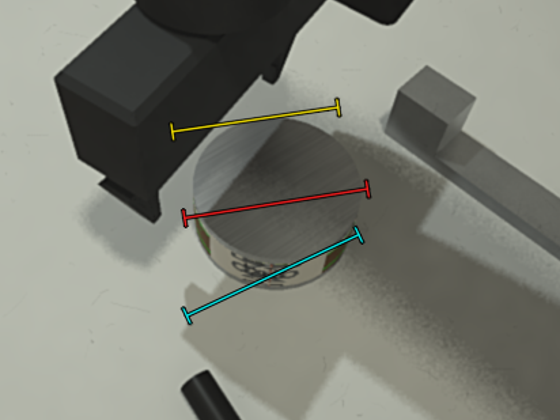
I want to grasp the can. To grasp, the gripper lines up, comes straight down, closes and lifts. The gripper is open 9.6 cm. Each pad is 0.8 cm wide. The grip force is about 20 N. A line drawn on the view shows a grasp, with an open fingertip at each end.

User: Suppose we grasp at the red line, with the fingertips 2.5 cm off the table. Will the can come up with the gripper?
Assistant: Yes
